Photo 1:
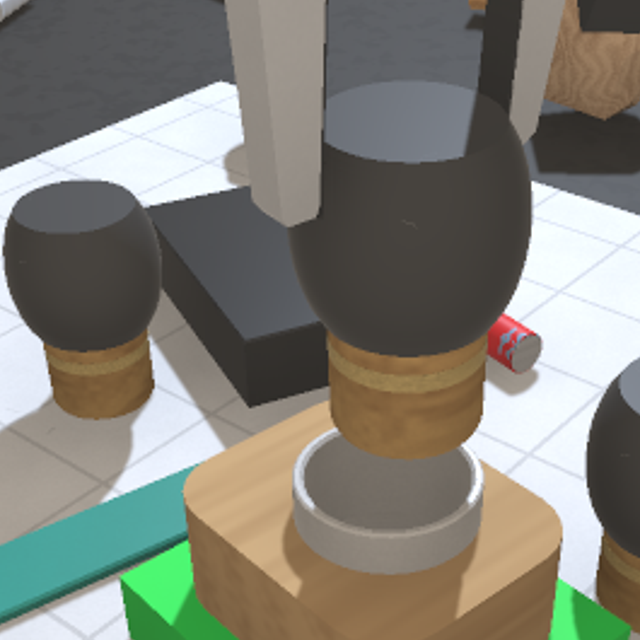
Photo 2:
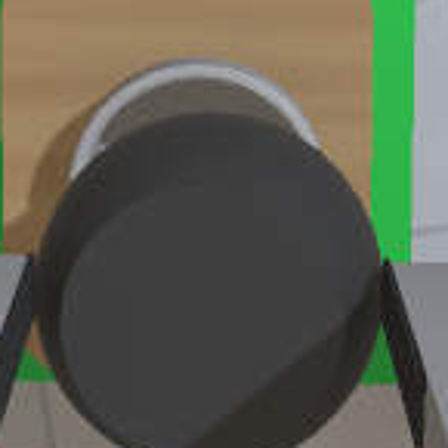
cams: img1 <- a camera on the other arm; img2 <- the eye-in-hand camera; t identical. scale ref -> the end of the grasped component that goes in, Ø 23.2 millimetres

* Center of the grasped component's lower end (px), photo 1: [406, 414]
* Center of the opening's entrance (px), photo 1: [388, 472]
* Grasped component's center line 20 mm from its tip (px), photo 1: [407, 301]
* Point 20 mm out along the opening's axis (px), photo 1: [389, 364]
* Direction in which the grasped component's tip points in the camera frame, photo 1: [0.00, 0.77, 0.63]
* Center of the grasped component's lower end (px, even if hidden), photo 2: [224, 213]
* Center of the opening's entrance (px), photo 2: [197, 193]
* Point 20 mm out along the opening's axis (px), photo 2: [190, 229]
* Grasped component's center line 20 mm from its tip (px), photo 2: [216, 255]
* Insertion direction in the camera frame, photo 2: [0.02, -0.14, 0.99]
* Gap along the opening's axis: 0.0097 m
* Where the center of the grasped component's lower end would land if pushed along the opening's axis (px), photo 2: [226, 196]
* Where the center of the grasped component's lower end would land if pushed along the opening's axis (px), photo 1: [405, 464]

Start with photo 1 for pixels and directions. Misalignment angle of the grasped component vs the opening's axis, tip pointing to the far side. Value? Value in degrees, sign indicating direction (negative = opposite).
1

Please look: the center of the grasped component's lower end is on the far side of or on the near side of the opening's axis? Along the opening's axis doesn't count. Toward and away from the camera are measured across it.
Far side

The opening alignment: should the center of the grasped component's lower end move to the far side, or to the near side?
Near side
